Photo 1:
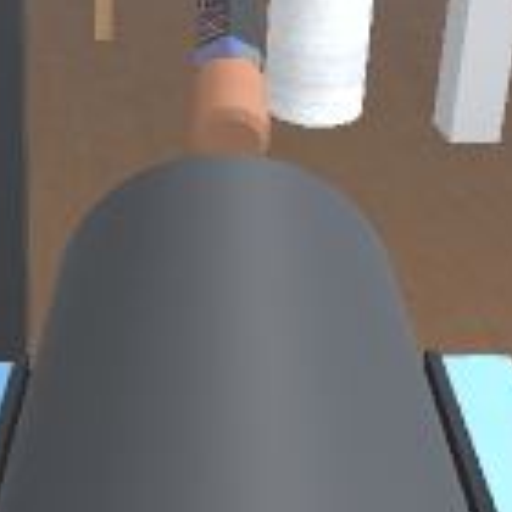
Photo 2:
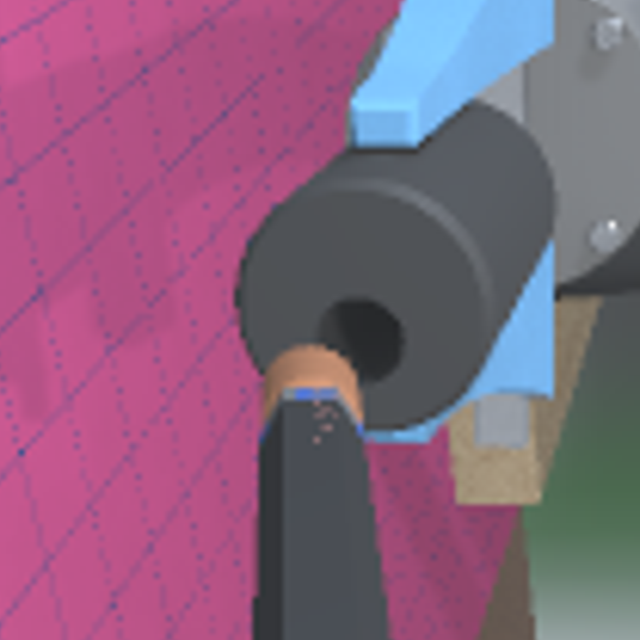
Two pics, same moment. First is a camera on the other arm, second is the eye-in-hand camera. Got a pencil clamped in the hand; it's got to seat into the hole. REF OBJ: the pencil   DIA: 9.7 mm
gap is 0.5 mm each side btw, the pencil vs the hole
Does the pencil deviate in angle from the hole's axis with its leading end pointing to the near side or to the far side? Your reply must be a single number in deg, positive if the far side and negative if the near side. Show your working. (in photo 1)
Leading end at [229, 143]
30 mm back along its center line: [228, 8]
If it were straight, that would be at [225, 59]
The difference has a component of 53.2 px to the near side
At about 6.47 px/mm, that's 53.2 / 6.47 = 8.2 mm
Its rear end leans asin(8.2 / 30) = 16° that way, so its leading end points to the far side
Final answer: 16
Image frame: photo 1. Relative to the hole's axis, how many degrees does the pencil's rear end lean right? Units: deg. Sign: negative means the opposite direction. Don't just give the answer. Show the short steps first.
Leading end at [229, 143]
30 mm back along its center line: [228, 8]
If it were straight, that would be at [225, 59]
The difference has a component of 2.2 px right
At about 6.82 px/mm, that's 2.2 / 6.82 = 0.3 mm
Its rear end leans asin(0.3 / 30) = 1° that way, so its leading end points left
Final answer: 1
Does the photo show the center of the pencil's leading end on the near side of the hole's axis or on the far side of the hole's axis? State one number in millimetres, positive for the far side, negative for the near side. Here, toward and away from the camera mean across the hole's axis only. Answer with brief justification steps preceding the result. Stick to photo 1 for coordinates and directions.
Photo 1: leading end at [229, 143], hole at [185, 302]
Photo 2: leading end at [309, 389], hole at [359, 341]
Let g be the gap along the axis, d the offset away from photo 1's camera, and s the offset to the right in photo 1
s ≈ 4.6 mm
In photo 1 it looks 18.9 mm out along the axis: 0.55 g - 0.83 d + 0.04 s = 18.9
In photo 2 it looks 6.9 mm out along the axis: 0.38 g + 0.58 d - 0.72 s = 6.9
Solving: g = 30.5 mm, d = -2.4 mm
Final answer: -2.4
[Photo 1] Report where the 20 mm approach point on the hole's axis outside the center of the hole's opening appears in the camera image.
[189, 201]
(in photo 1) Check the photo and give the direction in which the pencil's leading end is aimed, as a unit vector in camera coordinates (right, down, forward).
[-0.03, 0.60, -0.80]
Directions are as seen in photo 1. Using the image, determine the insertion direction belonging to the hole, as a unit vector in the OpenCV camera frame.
[-0.03, 0.35, -0.94]
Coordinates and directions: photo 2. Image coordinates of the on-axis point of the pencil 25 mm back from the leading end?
[314, 478]
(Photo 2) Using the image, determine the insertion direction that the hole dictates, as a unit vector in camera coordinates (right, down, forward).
[0.30, -0.36, 0.88]
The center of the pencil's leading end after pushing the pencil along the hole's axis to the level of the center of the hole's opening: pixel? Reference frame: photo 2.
[377, 303]
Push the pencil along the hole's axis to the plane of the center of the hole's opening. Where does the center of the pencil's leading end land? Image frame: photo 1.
[235, 280]
